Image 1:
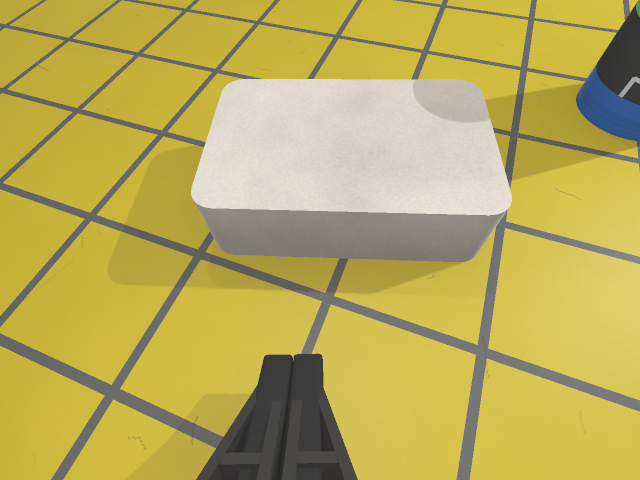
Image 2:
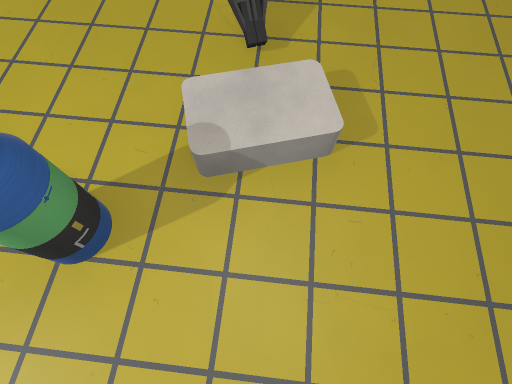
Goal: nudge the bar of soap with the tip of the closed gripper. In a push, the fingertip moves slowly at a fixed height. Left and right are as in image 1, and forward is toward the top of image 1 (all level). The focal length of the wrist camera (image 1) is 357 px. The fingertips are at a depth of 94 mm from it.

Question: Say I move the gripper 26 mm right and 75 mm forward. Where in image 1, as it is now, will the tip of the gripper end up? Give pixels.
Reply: (370, 158)

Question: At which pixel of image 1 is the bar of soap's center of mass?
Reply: (347, 166)

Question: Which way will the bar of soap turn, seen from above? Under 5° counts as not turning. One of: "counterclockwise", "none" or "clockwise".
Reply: counterclockwise

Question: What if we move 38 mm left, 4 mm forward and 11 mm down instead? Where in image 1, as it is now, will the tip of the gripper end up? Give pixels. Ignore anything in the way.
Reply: (170, 363)
